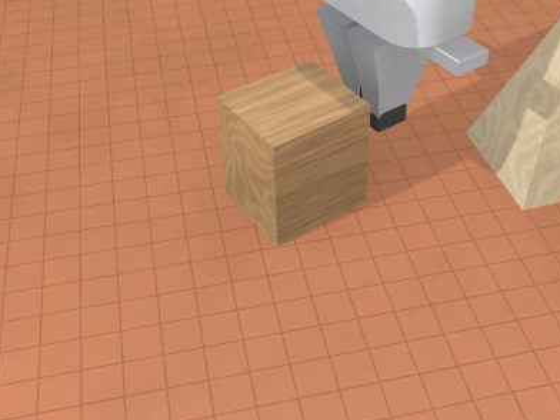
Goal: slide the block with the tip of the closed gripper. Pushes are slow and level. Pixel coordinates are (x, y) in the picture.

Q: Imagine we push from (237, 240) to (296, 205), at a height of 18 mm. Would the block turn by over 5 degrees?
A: Yes

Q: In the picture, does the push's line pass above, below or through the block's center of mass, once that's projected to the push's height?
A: Below it

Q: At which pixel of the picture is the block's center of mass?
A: (294, 151)

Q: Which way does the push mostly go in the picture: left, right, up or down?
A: right
